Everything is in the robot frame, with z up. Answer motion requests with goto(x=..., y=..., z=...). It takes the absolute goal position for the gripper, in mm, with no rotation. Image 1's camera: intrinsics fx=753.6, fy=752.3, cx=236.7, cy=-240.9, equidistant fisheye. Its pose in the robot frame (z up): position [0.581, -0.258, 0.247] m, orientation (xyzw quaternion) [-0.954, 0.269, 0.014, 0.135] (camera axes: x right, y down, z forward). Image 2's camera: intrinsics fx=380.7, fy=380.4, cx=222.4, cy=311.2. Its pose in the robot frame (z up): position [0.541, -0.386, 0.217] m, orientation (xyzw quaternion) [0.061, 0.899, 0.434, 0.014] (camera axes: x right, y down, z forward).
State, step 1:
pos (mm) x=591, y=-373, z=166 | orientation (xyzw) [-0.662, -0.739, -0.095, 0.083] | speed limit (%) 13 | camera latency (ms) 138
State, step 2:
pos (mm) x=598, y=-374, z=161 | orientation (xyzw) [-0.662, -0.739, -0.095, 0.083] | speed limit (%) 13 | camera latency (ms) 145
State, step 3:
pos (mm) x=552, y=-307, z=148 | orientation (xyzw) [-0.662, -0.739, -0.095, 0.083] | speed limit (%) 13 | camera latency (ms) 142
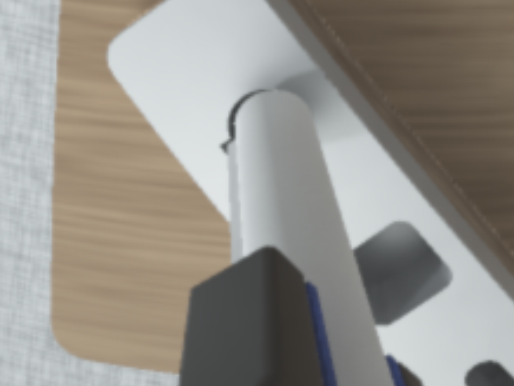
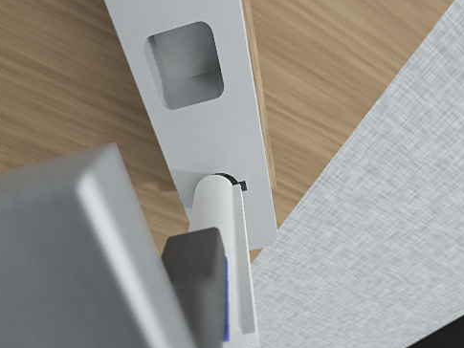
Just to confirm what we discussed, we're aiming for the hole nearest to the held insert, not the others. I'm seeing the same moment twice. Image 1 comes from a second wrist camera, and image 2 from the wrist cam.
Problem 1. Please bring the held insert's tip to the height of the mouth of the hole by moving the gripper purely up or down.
goto(x=552, y=-307, z=146)
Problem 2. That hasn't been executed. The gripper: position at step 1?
x=591, y=-373, z=166
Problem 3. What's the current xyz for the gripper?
x=552, y=-307, z=148
